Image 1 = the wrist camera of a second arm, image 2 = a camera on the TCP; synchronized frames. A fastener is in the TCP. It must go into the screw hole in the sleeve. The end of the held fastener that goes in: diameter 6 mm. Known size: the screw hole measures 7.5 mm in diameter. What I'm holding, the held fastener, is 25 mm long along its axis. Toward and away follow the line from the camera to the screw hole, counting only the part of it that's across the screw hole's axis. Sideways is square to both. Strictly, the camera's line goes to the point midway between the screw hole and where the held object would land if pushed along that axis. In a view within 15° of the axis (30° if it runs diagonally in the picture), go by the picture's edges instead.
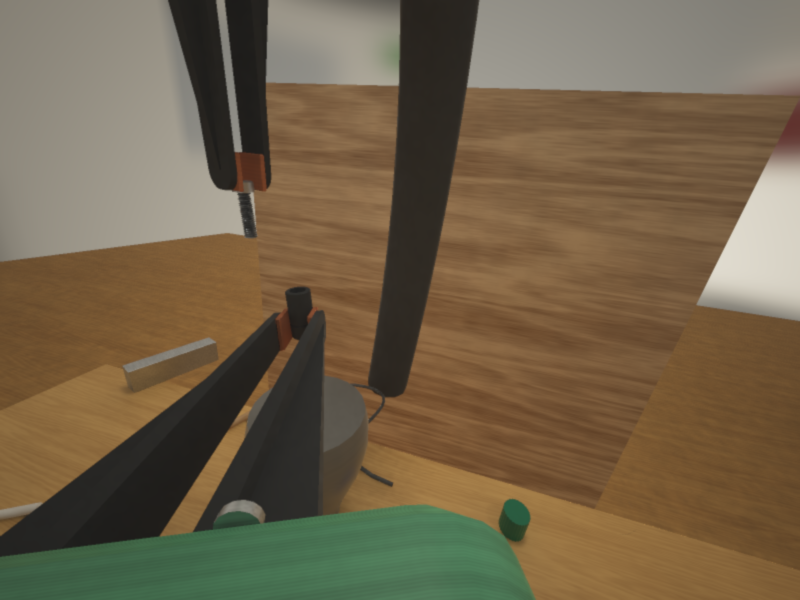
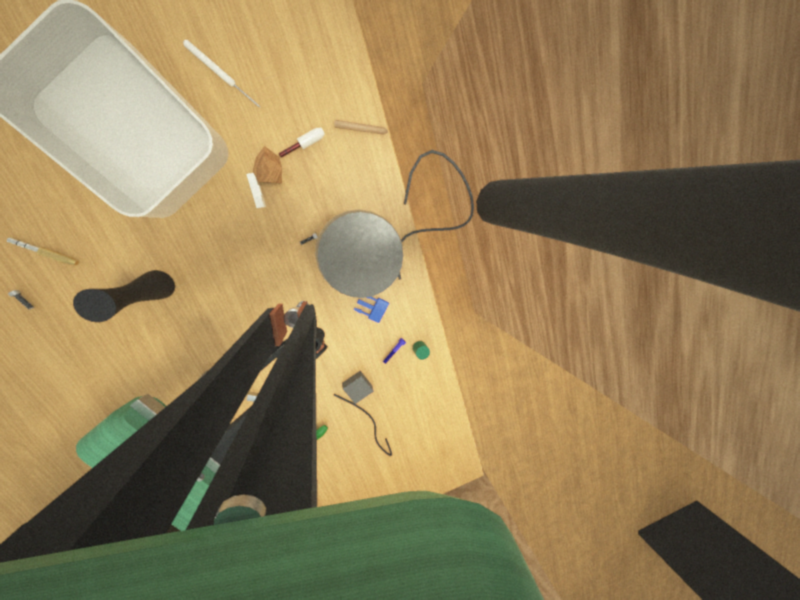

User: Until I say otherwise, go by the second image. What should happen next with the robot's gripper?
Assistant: Tilt the fastener's back end 3° toward the top of the picture, pivoting on its tip. Move the fastener 30.0 mm toward the bottom of the picture. Then slide it straight in.
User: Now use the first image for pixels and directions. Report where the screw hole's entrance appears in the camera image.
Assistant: (297, 290)
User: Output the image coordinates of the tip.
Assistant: (251, 237)
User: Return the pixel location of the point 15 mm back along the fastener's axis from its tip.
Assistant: (245, 204)
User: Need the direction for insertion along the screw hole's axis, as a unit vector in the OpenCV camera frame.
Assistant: [0.01, 0.93, 0.37]
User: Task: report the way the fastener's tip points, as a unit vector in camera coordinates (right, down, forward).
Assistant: [-0.04, 0.92, 0.40]
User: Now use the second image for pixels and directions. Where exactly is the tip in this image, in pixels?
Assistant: (303, 305)
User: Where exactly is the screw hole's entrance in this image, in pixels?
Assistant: (312, 344)
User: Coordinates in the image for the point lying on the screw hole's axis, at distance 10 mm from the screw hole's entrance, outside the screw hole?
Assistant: (309, 350)
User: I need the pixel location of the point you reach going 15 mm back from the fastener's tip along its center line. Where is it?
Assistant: (298, 313)
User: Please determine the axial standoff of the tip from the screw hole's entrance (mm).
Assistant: 21.5
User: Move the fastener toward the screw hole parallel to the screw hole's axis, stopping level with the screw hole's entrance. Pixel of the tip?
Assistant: (310, 299)
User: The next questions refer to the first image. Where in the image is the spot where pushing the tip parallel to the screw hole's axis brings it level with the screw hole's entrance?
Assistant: (259, 279)
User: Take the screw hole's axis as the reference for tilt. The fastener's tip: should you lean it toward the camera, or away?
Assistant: toward
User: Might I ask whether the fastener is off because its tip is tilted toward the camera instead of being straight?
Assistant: No
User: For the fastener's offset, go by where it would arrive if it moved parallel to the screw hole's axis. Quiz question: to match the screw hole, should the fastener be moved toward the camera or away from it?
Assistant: Toward it
